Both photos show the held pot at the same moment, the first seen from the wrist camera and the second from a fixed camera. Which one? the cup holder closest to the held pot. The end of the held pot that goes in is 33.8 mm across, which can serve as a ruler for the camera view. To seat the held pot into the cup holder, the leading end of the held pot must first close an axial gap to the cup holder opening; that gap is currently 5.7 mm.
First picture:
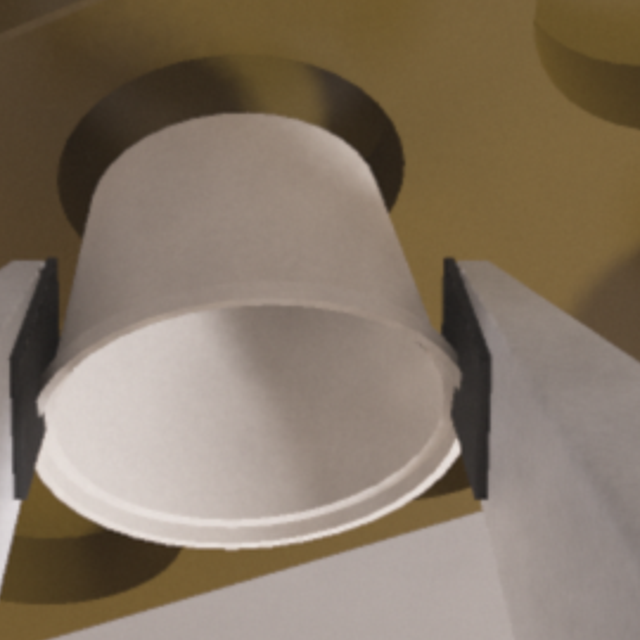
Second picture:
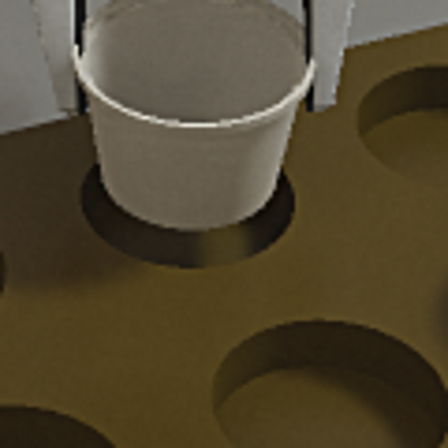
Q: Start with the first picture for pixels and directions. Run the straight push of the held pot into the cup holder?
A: Yes. It's lined up and straight, so guide it straight in.
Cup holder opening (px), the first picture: [232, 181]
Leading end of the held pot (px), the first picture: [235, 214]
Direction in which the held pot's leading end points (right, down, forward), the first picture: [-0.06, -0.64, 0.76]
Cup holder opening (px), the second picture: [187, 197]
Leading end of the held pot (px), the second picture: [188, 172]
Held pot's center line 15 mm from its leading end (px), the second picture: [191, 112]
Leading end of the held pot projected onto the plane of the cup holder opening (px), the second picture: [187, 195]
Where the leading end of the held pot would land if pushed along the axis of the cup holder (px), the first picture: [232, 177]
